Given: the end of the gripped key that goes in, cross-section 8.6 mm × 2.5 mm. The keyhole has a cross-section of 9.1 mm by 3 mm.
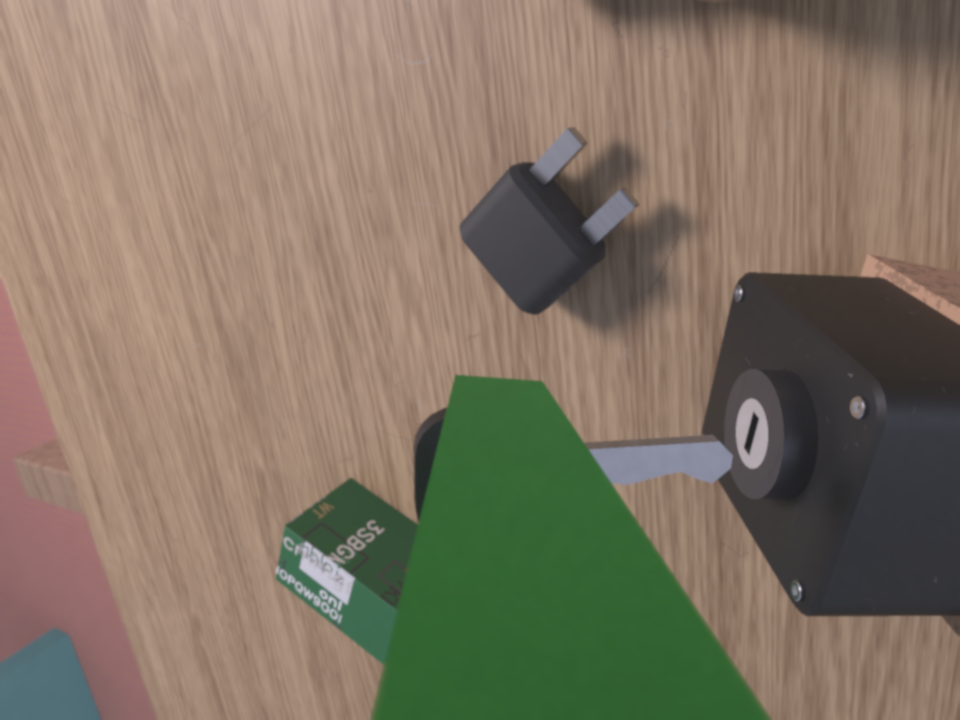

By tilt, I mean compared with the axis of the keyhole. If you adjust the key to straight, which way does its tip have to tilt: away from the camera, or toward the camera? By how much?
Toward the camera, 3 degrees

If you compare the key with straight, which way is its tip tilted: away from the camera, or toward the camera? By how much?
Away from the camera, 3 degrees

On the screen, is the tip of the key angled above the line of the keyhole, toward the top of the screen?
Yes

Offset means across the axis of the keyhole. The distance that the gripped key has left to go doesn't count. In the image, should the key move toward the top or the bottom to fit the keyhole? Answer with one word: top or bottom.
top

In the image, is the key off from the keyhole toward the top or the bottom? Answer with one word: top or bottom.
bottom

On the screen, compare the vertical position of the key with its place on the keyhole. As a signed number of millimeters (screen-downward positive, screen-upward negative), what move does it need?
-4.8 mm

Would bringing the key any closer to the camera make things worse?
Yes

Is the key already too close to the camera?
Yes

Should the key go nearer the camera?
No

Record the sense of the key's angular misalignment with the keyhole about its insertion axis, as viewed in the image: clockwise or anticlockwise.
anticlockwise

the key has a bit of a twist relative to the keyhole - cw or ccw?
ccw
